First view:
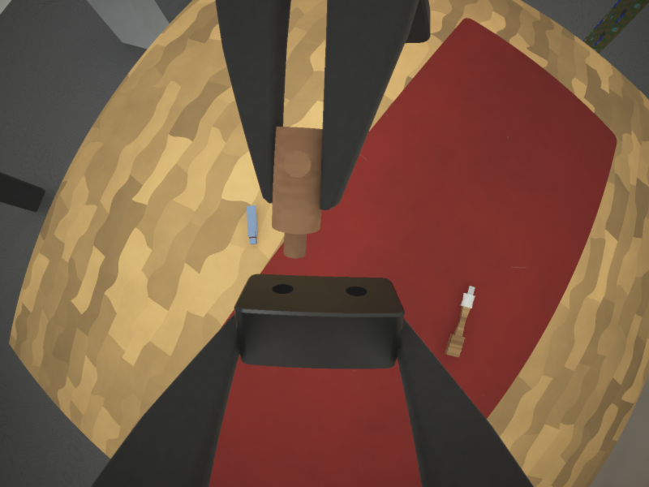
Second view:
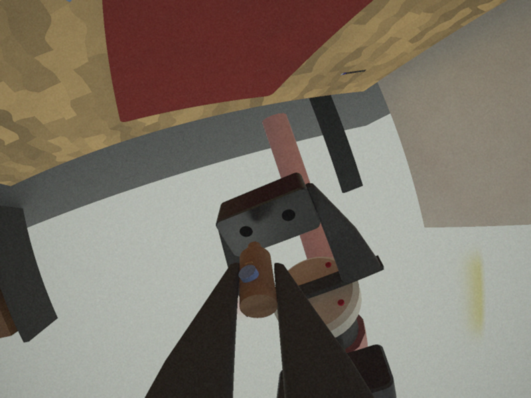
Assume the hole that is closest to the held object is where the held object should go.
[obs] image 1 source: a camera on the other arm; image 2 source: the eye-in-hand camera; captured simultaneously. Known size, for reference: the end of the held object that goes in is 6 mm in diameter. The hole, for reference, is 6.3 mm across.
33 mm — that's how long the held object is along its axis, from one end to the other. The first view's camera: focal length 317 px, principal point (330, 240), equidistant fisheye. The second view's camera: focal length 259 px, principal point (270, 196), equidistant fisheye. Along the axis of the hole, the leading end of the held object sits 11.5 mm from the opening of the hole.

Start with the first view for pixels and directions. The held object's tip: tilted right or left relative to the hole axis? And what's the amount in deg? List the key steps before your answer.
Tip at (294, 254)
30 mm back along its center line: (301, 141)
If it were straight, that would be at (296, 141)
The difference has a component of 4.9 px right
At about 4.01 px/mm, that's 4.9 / 4.01 = 1.2 mm
Its rear end leans asin(1.2 / 30) = 2° that way, so its tip points left
Answer: left, 2°

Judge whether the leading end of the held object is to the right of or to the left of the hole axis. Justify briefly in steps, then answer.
Tip at (294, 254), hole at (282, 288)
Gap along the axis ≈ 11.5 mm
Pushed straight in, it lands at (294, 292)
Its miss has a component of 11.8 px right
Scale that way ≈ 3.47 px/mm
Offset = 11.8 / 3.47 = 3.4 mm
Answer: right

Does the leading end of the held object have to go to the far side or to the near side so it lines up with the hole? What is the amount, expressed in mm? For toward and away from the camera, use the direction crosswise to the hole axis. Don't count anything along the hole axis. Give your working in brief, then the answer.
The first view: tip at (294, 254), hole at (282, 288)
The second view: tip at (254, 246), hole at (246, 231)
Let g be the gap along the axis, d the offset away from the first view's camera, and s the offset to the right in the first view
s ≈ 3.4 mm
In the first view it looks 9.3 mm out along the axis: 0.89 g + 0.45 d - 0.01 s = 9.3
In the second view it looks 6.3 mm out along the axis: 0.57 g - 0.67 d - 0.48 s = 6.3
Solving: g = 11.5 mm, d = -2.0 mm
Answer: far side, 2.0 mm
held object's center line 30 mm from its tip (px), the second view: (258, 299)
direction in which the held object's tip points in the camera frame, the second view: [-0.09, -0.45, 0.89]
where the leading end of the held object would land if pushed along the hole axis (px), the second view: (254, 231)
